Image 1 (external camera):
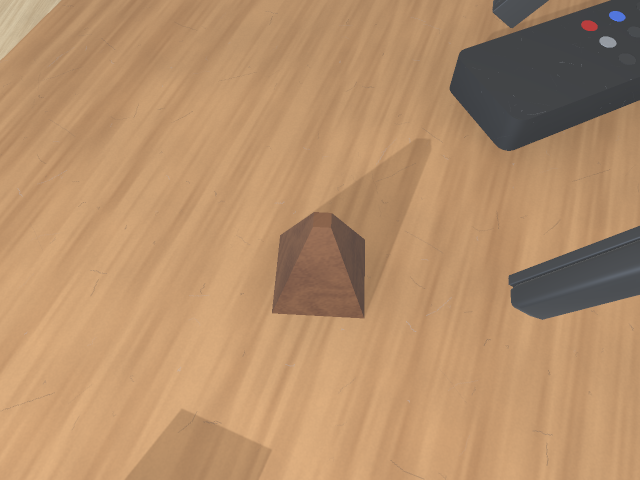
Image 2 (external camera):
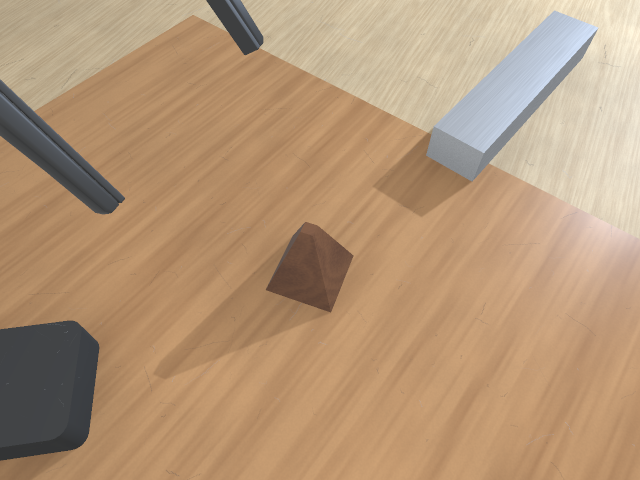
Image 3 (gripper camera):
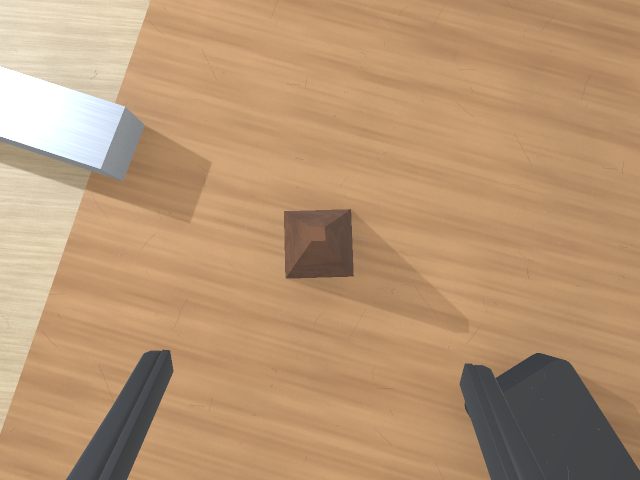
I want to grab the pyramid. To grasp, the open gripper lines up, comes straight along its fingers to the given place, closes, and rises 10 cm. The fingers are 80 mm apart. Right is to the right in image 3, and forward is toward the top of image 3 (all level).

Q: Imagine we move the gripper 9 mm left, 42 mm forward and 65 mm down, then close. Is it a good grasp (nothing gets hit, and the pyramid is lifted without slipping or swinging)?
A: Yes.

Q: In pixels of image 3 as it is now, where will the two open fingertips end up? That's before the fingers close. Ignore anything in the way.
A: (205, 236) and (390, 244)

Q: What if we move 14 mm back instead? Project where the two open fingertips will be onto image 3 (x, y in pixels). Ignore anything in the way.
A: (170, 411) and (463, 424)

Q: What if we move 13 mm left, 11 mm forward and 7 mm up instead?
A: (116, 322) and (419, 336)

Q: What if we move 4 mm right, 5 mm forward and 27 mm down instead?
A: (210, 332) and (446, 343)
